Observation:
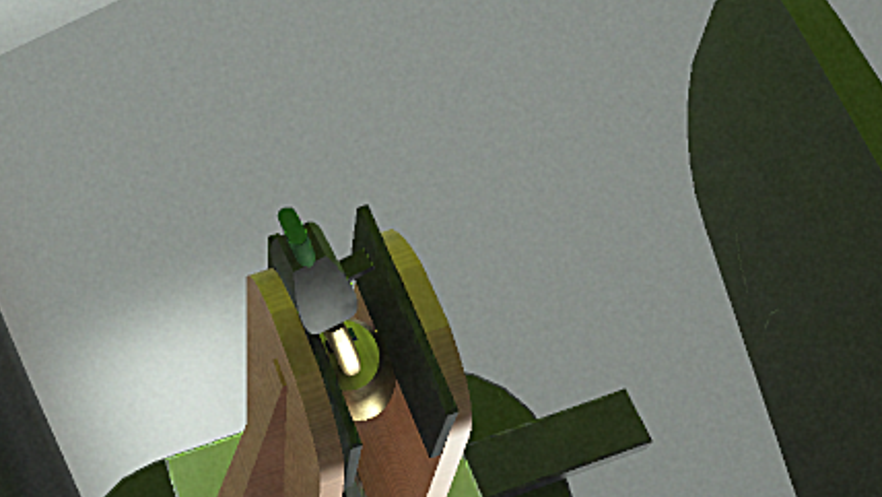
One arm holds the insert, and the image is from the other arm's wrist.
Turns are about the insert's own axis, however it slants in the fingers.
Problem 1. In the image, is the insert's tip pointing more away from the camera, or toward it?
toward
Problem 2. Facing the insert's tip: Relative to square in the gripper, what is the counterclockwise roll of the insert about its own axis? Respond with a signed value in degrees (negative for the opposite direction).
5
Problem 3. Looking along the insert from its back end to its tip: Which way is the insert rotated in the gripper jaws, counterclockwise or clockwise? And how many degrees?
clockwise, 5°
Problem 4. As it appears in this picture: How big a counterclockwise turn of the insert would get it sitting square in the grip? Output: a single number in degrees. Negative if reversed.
-5
